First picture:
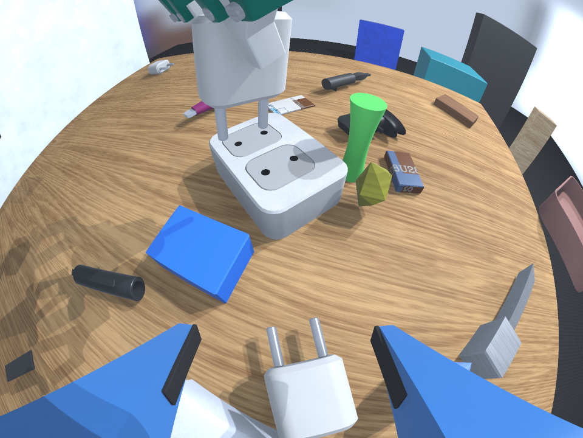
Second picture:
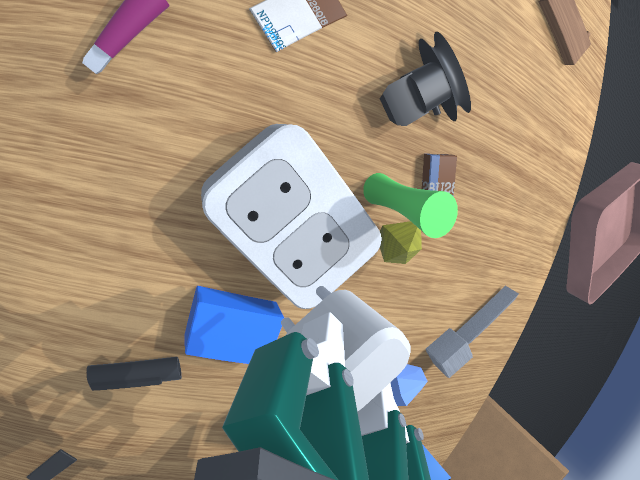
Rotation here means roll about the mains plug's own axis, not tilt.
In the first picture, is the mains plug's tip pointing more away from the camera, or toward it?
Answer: Away
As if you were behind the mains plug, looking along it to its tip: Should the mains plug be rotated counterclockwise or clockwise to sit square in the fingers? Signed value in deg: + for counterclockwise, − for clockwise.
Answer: 3
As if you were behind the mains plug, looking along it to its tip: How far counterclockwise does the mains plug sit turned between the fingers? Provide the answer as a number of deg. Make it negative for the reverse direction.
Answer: -3
